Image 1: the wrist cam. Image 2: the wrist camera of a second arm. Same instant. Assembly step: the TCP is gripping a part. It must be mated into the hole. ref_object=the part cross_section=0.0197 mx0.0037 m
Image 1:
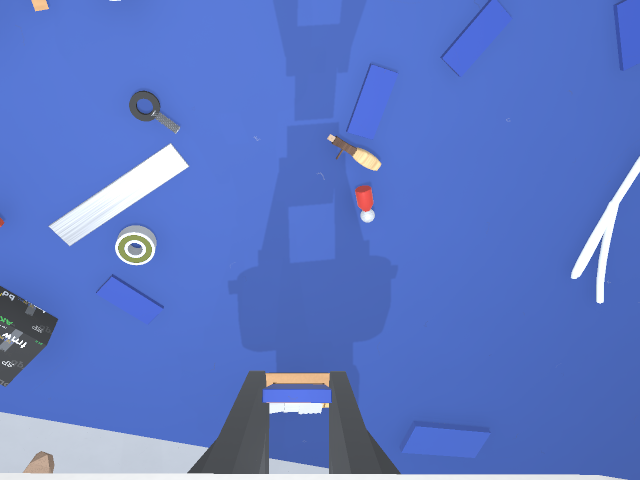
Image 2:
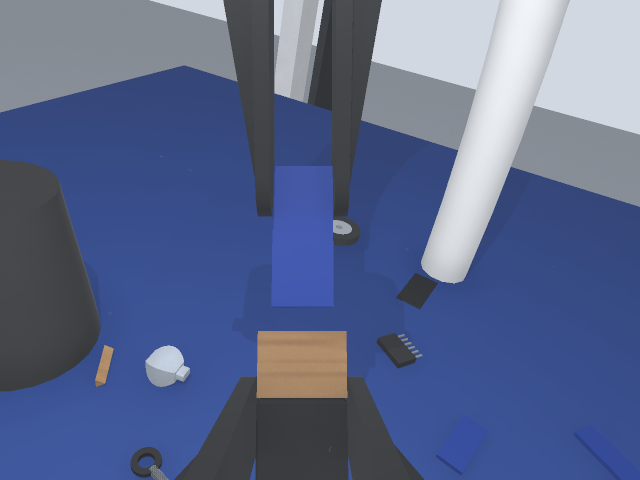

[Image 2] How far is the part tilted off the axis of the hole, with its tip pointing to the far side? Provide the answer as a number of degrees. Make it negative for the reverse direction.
0.1
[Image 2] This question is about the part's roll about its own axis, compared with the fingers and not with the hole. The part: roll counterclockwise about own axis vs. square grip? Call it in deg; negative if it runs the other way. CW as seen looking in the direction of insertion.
0.0
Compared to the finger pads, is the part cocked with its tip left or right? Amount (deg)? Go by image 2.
0.0°
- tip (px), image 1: (298, 389)
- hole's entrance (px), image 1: (298, 388)
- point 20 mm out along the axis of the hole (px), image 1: (297, 390)
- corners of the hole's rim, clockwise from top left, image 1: (272, 382), (324, 382), (324, 393), (272, 393)
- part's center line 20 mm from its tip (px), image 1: (298, 391)
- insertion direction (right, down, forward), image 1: [-0.01, 0.24, 0.97]
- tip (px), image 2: (302, 307)
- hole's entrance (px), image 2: (302, 331)
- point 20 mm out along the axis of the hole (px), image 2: (302, 268)
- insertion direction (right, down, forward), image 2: [0.00, 0.99, -0.17]
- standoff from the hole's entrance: 7 mm
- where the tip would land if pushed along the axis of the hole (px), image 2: (302, 331)
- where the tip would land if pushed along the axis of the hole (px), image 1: (298, 388)
